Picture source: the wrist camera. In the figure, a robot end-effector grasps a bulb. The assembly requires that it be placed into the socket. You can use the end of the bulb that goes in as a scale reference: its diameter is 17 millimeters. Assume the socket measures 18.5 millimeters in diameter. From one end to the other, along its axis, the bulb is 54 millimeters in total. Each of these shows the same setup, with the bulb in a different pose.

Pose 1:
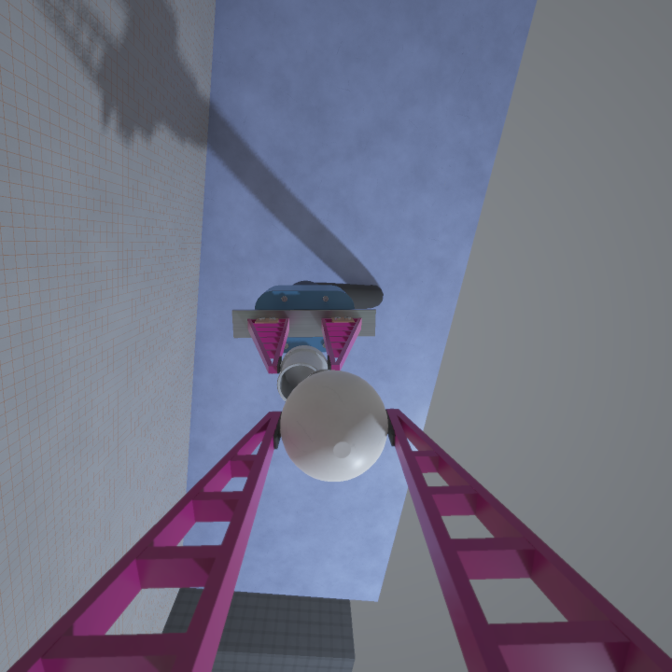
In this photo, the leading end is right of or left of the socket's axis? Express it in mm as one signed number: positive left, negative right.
-10
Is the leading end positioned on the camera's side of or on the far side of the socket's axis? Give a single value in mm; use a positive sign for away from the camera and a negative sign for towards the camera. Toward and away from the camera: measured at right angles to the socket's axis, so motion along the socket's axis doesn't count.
-3
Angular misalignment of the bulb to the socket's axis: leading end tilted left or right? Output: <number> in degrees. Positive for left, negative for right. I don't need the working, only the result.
6
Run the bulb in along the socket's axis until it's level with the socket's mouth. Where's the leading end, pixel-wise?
[323, 383]

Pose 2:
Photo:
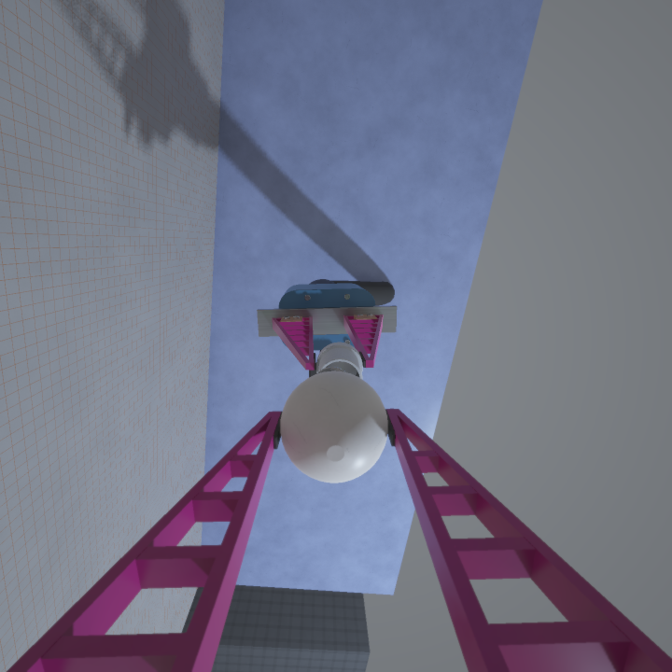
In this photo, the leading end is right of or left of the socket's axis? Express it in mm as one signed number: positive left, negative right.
4
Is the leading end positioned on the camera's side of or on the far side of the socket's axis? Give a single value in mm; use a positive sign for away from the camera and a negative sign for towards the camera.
-2
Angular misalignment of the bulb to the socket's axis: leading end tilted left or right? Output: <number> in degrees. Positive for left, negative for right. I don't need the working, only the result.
1
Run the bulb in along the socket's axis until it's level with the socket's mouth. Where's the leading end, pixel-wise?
[332, 375]

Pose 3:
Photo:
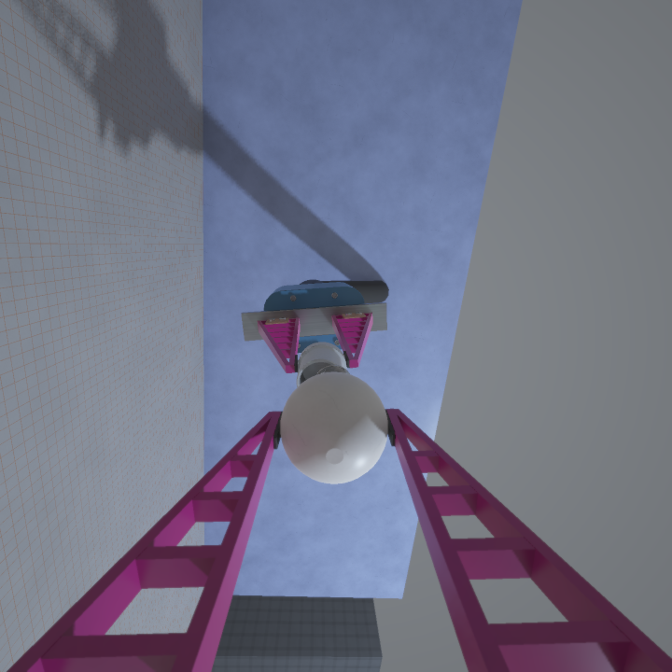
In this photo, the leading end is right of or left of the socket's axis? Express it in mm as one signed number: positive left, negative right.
-5
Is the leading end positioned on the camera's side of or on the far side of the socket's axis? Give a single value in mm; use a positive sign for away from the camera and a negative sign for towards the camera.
0
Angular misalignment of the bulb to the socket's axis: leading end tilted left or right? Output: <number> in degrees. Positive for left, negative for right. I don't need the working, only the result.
0
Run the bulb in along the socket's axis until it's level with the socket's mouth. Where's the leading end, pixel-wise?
[333, 381]

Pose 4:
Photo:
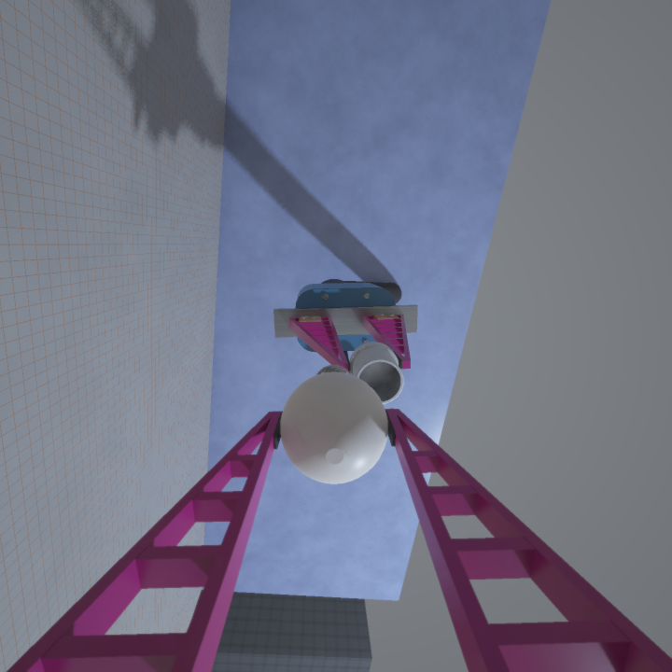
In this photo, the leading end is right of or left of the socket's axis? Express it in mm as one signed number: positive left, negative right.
20
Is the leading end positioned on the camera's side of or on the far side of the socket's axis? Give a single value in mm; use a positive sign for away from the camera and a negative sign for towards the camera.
-4
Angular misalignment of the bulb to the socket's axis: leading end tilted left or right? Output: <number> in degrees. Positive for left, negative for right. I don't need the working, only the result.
0
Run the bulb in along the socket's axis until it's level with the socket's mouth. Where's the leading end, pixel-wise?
[333, 381]

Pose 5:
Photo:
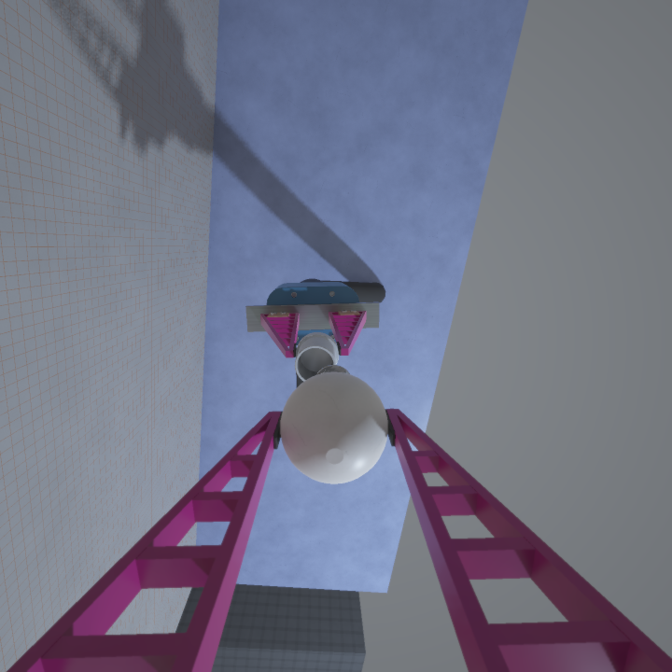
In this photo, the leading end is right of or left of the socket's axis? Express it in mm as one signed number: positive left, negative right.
-9
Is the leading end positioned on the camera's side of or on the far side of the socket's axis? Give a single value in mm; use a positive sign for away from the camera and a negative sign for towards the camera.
-2
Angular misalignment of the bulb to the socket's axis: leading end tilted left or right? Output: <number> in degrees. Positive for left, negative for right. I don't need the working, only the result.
0
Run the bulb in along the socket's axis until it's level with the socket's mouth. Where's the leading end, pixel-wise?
[333, 363]

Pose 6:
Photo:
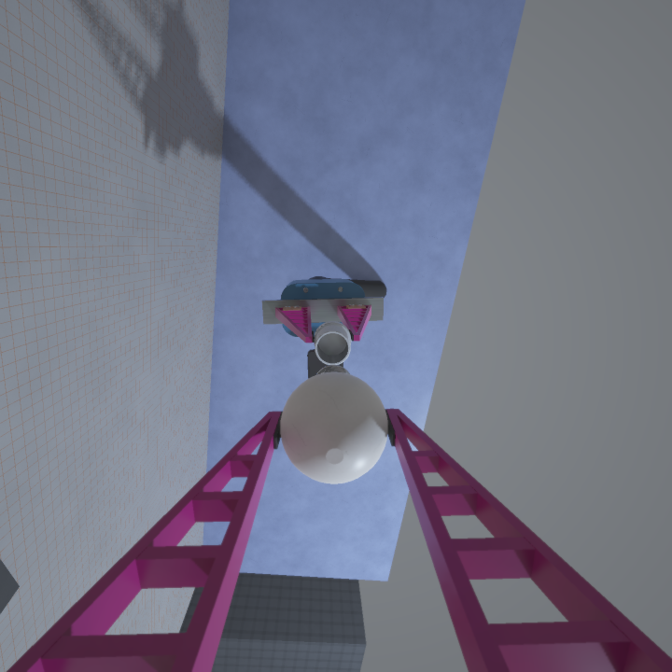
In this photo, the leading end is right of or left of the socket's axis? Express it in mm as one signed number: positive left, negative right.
0
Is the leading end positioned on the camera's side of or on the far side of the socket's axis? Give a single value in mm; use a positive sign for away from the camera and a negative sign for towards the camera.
0
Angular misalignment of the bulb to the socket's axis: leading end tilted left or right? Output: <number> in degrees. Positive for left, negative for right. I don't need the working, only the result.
0
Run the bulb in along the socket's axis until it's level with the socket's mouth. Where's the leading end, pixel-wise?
[332, 348]
